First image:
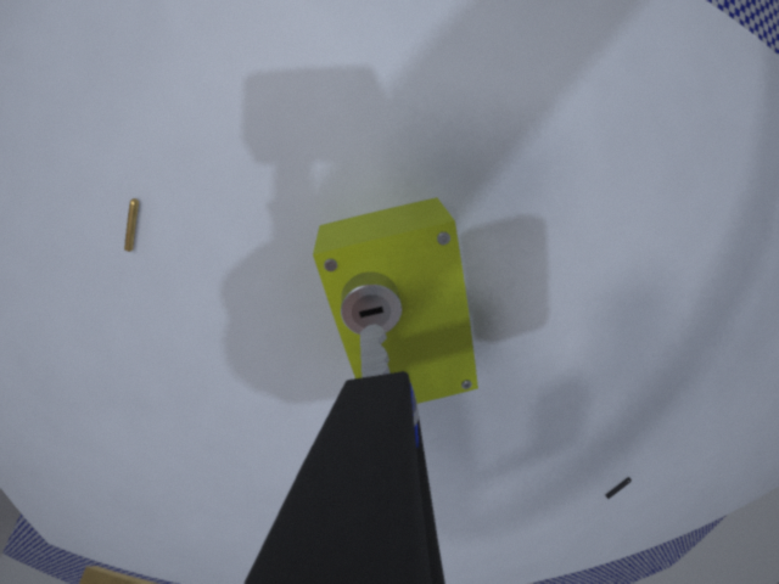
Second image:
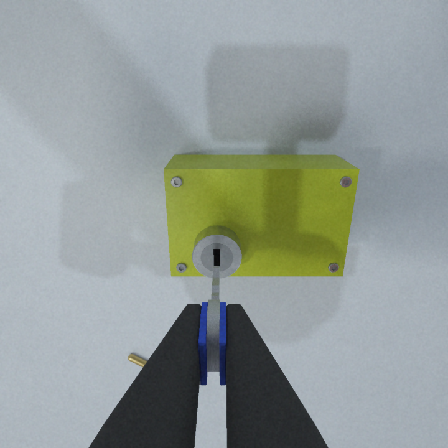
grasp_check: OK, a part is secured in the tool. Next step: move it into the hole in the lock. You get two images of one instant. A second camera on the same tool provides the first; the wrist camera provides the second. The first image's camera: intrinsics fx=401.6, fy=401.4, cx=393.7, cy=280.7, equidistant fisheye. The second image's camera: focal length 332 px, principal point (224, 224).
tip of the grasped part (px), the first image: (372, 327)
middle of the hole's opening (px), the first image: (371, 312)
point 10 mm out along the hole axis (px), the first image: (372, 326)
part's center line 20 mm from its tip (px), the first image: (376, 363)
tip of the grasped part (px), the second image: (216, 269)
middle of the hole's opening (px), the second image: (216, 257)
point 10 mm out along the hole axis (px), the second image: (216, 269)
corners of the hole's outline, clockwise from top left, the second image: (213, 248), (220, 248), (220, 266), (213, 266)
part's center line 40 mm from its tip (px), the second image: (213, 335)
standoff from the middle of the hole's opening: 10.5 mm
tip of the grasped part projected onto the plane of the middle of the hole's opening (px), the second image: (216, 257)
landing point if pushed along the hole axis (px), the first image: (371, 312)

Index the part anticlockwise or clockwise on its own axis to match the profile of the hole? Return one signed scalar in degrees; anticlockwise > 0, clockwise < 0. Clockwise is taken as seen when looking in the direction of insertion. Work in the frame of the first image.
0

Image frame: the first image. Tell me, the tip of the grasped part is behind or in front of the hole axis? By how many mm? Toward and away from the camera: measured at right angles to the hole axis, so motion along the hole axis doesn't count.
0.0 mm
